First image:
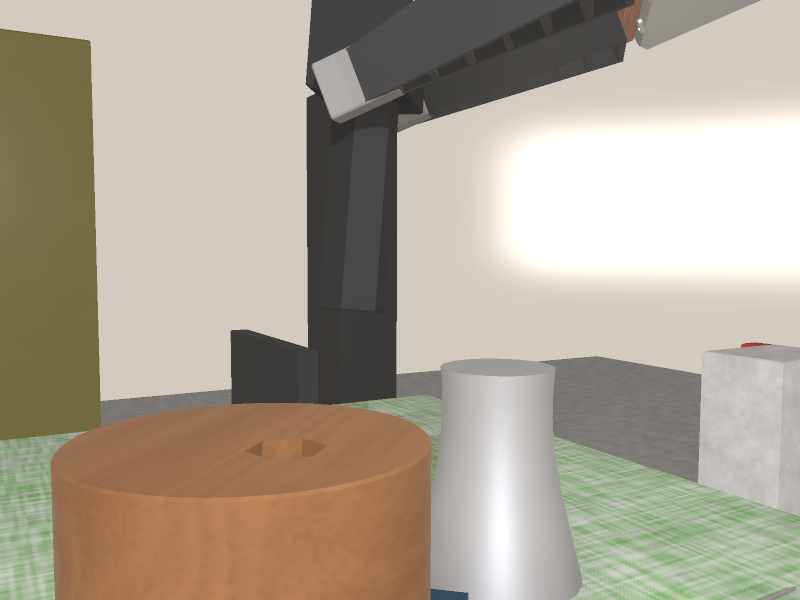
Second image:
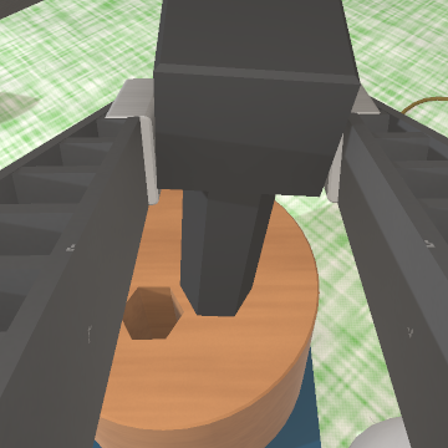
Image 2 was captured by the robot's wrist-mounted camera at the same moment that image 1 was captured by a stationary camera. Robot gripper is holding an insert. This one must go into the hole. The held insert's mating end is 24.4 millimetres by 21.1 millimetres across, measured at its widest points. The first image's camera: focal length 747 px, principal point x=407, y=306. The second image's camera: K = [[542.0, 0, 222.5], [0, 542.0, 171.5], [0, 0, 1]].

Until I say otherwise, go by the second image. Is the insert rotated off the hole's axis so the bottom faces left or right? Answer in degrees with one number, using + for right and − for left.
-5
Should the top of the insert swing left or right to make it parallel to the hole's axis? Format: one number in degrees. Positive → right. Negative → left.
-5
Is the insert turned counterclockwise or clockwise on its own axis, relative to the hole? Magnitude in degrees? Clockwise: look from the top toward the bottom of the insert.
0°
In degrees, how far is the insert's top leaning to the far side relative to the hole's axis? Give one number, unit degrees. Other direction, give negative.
-4
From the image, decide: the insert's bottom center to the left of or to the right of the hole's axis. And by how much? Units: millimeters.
Right, 25.2 mm
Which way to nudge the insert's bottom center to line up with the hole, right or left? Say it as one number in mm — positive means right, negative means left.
-25.2
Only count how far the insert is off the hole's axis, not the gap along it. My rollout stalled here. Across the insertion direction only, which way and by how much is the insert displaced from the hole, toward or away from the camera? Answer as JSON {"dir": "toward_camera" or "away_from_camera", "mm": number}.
{"dir": "toward_camera", "mm": 19.3}
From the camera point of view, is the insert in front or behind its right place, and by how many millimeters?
In front, 19.3 mm
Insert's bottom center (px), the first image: x=351, y=310
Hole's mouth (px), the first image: x=286, y=448
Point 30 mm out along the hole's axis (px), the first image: x=286, y=358
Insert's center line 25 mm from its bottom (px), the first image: x=356, y=241
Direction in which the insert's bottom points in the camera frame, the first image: [-0.07, 1.00, -0.02]
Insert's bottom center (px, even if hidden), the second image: x=216, y=287
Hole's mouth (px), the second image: x=151, y=312
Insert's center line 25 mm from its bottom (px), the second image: x=221, y=249
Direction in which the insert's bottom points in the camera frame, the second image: [-0.08, 0.62, 0.78]
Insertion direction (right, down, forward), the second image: [0.03, 0.66, 0.75]
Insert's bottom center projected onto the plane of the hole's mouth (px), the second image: x=220, y=342
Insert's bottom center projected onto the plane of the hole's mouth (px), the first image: x=351, y=430
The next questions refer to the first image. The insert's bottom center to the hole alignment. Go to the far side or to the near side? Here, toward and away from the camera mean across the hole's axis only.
Near side
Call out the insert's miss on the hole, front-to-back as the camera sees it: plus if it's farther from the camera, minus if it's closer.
+22.4 mm
